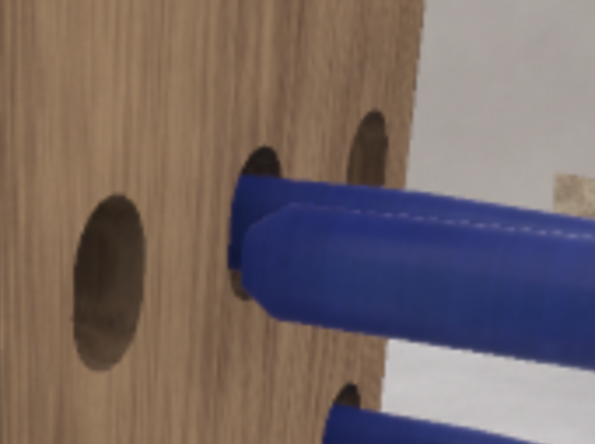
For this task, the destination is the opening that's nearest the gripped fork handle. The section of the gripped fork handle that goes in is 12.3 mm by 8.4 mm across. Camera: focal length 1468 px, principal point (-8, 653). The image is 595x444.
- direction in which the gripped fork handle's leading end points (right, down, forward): [-0.79, -0.27, 0.55]
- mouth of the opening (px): (109, 285)
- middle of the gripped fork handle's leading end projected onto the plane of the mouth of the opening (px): (127, 242)
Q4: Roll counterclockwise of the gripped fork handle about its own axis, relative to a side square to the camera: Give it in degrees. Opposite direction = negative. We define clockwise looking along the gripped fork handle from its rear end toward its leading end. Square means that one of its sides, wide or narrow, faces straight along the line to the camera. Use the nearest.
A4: 14
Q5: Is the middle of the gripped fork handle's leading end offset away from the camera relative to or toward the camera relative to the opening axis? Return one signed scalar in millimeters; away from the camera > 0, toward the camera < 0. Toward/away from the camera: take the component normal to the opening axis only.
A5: 2.6
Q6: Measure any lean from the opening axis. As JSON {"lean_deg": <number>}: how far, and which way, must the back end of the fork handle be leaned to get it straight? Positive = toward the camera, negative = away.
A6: {"lean_deg": -3}
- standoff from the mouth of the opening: 15.6 mm
